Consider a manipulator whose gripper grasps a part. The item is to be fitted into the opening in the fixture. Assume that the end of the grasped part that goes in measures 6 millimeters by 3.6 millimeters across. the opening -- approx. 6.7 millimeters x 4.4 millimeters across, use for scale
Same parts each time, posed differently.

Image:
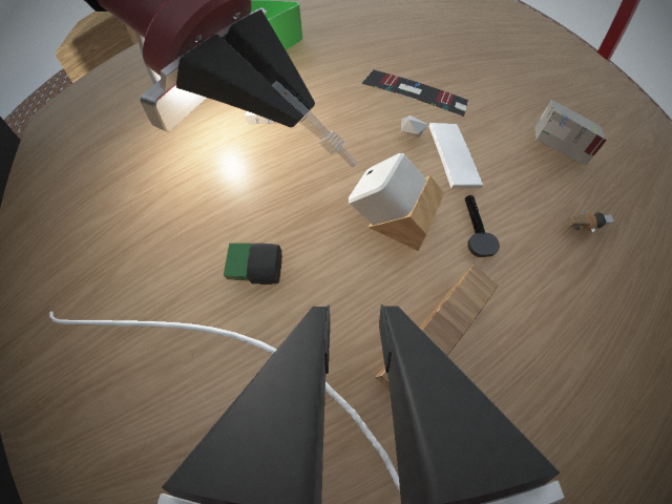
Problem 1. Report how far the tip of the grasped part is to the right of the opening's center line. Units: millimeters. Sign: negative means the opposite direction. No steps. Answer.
-3.6
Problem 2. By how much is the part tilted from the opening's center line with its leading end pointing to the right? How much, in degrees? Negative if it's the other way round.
-1
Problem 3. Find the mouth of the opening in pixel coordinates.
[370, 172]
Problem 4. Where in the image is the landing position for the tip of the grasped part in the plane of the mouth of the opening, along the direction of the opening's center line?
[367, 176]
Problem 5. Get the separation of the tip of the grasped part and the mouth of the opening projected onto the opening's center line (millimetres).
11.6 mm

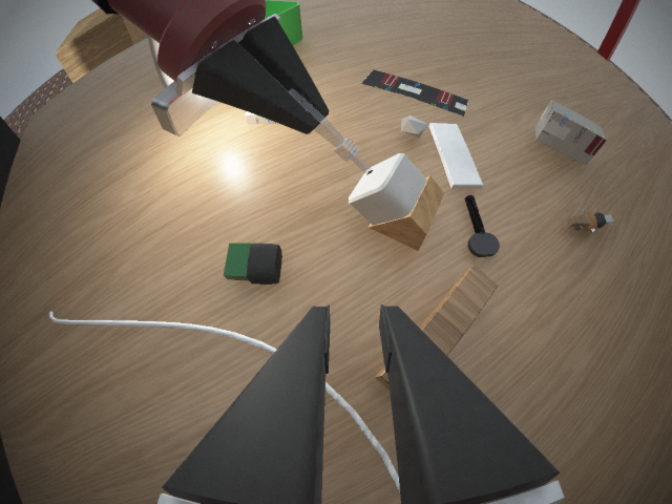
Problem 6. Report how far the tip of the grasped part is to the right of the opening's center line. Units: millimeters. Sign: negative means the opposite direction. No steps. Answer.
0.0
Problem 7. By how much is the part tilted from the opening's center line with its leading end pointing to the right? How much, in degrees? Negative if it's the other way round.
0
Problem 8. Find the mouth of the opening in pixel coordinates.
[370, 172]
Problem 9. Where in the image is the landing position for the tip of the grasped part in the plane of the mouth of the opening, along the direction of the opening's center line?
[370, 172]
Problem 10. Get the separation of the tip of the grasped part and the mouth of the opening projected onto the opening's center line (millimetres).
1.1 mm

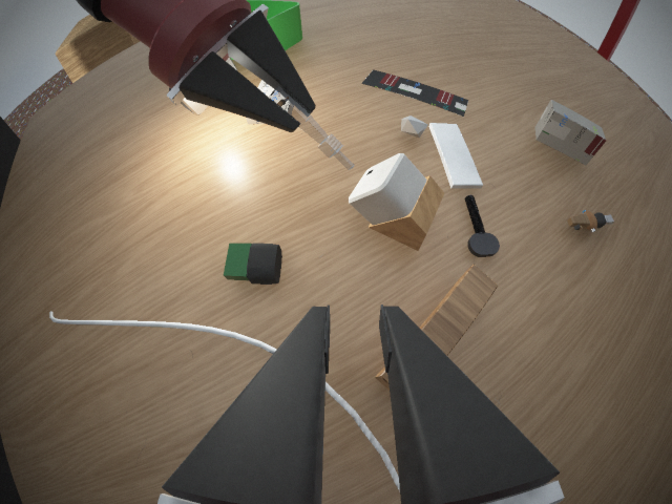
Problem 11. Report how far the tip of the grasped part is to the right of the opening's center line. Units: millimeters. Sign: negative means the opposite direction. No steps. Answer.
-6.7
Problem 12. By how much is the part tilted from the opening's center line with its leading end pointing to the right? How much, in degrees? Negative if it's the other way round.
-2
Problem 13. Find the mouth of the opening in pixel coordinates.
[370, 172]
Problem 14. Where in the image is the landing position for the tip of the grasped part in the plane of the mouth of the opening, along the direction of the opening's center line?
[361, 176]
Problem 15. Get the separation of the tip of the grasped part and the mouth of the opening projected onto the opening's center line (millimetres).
9.7 mm

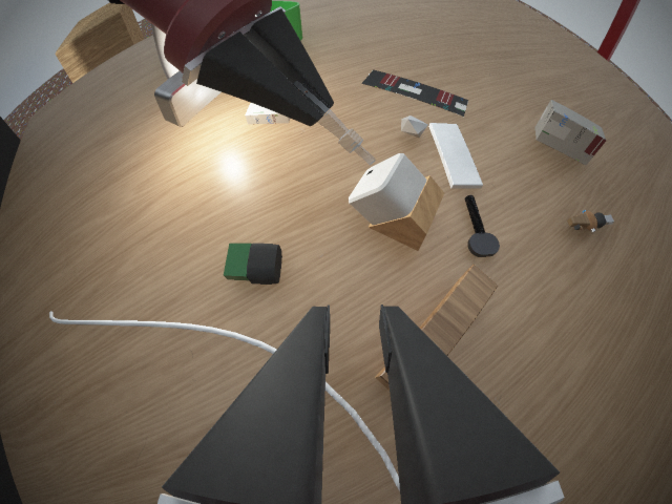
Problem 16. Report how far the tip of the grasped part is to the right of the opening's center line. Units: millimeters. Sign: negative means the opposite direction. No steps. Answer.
6.3
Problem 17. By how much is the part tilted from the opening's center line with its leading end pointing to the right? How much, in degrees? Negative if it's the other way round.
0
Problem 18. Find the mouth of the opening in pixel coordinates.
[370, 172]
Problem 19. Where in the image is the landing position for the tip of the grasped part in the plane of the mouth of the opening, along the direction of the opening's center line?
[375, 165]
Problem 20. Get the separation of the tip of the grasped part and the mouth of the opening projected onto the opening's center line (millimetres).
3.0 mm

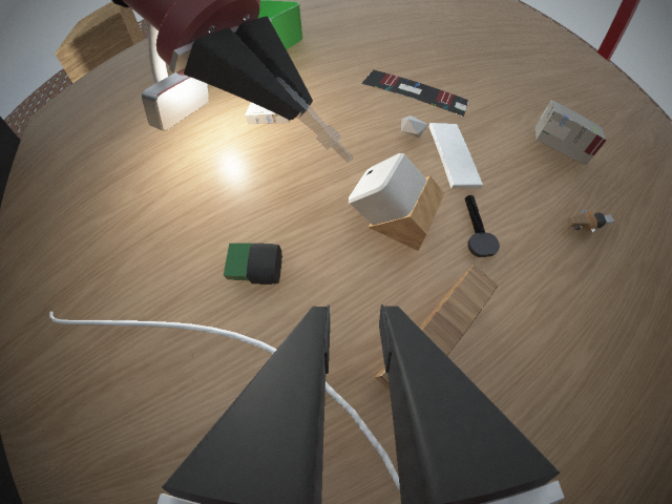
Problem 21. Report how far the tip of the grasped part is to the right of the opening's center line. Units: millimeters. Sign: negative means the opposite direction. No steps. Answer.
-3.2
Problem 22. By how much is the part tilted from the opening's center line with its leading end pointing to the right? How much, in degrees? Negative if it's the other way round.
-3
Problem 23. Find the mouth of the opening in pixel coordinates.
[370, 172]
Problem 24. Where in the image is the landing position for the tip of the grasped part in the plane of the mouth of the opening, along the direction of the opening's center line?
[365, 174]
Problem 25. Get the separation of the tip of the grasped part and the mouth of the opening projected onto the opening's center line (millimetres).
15.1 mm

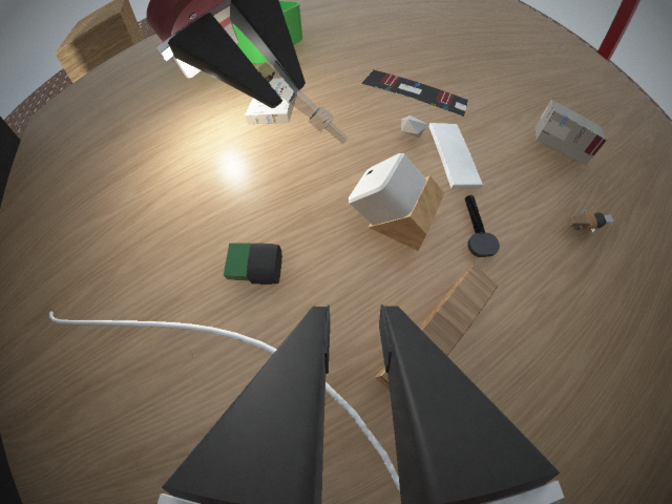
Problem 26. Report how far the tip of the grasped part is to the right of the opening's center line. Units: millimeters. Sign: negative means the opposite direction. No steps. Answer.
3.7
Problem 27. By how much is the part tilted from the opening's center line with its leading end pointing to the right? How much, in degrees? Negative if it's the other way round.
2
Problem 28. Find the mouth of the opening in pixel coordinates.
[370, 172]
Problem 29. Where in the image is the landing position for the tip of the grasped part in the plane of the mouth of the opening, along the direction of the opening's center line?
[375, 170]
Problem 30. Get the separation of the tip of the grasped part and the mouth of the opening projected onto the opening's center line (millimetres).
27.7 mm

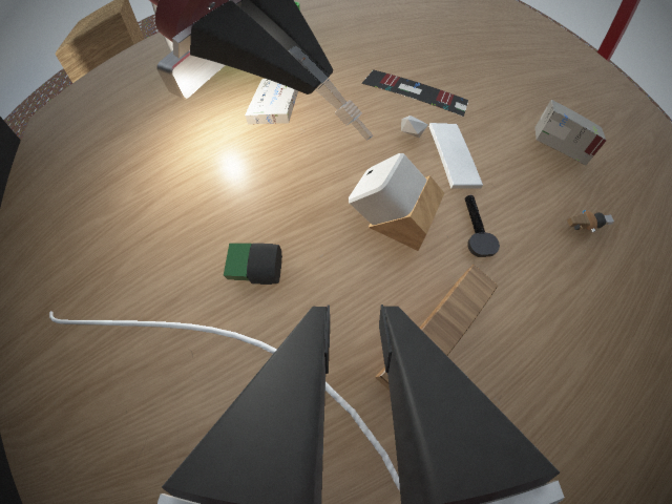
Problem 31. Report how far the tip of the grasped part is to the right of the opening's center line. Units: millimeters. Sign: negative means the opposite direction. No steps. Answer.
16.3
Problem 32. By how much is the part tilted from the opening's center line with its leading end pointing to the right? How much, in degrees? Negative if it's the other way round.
-4
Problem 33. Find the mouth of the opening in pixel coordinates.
[370, 172]
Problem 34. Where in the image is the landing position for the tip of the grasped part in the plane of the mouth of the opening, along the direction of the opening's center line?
[389, 157]
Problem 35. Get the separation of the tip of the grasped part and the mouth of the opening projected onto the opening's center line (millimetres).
18.4 mm

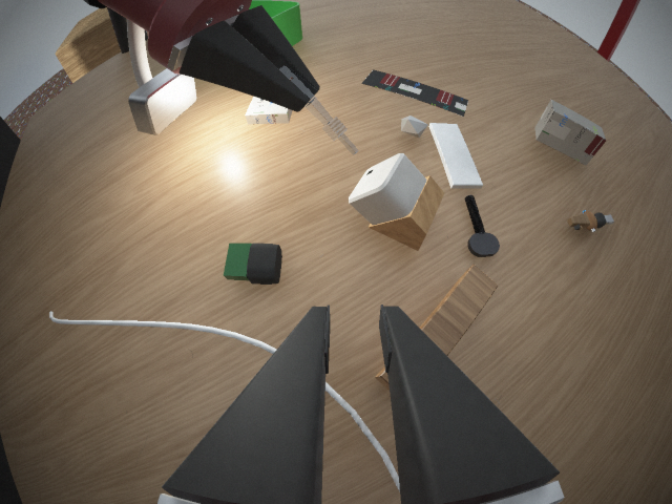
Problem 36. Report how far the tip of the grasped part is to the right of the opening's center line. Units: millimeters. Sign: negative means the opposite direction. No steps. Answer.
2.7
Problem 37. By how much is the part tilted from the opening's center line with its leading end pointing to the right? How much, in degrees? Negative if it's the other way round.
-5
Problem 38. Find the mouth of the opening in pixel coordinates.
[370, 172]
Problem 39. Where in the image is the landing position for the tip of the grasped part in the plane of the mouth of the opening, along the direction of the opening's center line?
[372, 169]
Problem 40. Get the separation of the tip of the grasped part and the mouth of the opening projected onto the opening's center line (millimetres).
16.6 mm
